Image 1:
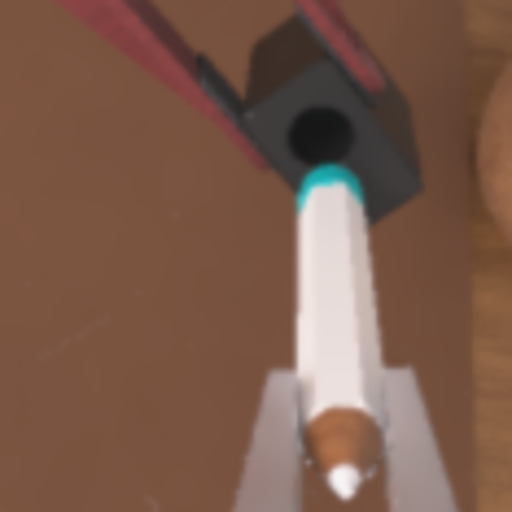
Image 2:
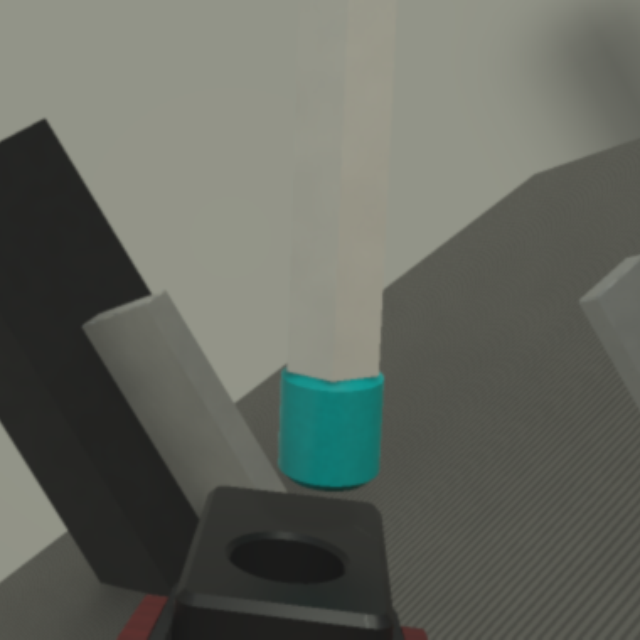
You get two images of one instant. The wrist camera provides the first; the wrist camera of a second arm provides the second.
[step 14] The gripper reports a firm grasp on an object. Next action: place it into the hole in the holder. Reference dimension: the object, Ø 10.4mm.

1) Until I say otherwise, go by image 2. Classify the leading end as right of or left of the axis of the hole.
right

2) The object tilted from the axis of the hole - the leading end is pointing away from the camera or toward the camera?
away

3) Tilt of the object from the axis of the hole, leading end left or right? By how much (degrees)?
right, 3°

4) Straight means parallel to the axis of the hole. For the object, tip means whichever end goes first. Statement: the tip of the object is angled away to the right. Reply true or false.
true
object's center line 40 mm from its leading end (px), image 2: (344, 84)
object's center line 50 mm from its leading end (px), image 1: (335, 284)
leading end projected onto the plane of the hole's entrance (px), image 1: (330, 181)

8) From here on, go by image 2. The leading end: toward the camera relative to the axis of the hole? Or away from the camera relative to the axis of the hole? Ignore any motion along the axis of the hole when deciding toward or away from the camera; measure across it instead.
away

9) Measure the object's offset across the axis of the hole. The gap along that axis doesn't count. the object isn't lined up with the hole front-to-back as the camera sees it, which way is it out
back, away from the camera
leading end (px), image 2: (328, 475)
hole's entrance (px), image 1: (321, 139)
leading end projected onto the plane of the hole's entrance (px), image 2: (322, 532)
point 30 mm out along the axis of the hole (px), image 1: (321, 199)
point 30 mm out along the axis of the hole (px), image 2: (317, 252)
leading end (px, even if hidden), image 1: (331, 193)
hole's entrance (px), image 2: (287, 556)
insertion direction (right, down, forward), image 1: [0.00, -0.43, 0.90]

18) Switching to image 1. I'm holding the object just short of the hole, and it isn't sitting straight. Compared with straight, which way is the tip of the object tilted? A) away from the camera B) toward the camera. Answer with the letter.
A

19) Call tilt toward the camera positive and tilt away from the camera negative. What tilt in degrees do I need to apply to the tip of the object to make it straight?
+5°
